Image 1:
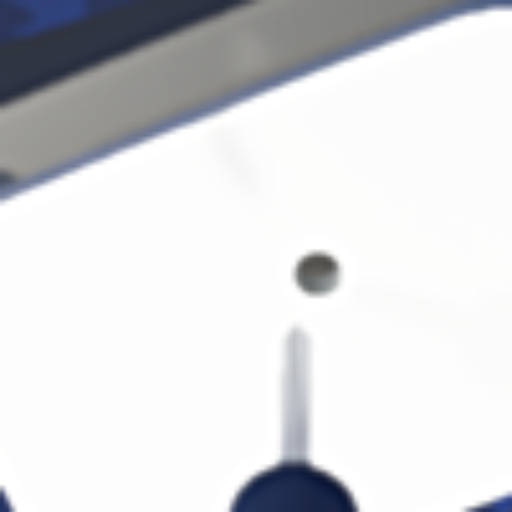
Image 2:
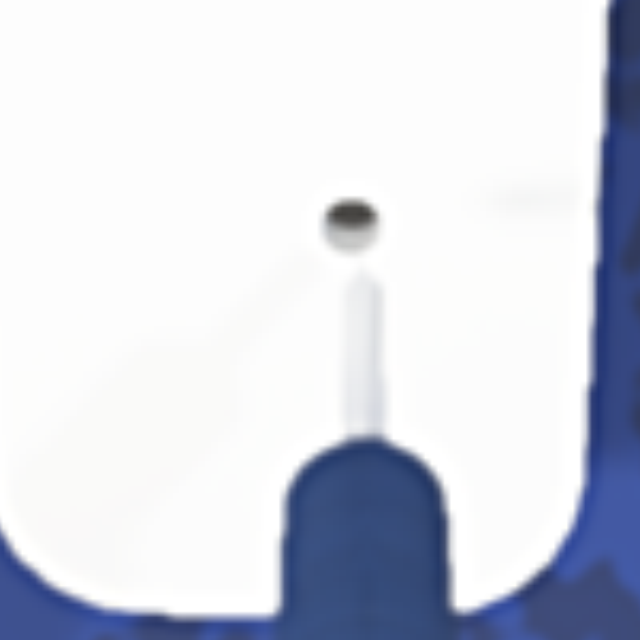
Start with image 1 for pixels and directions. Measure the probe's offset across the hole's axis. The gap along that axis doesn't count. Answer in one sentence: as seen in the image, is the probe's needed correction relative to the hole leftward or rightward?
Its needed correction is rightward.
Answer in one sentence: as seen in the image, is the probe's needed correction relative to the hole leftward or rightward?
Its needed correction is rightward.
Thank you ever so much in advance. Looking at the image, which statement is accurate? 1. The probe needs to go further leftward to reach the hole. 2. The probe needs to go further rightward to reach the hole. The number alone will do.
2
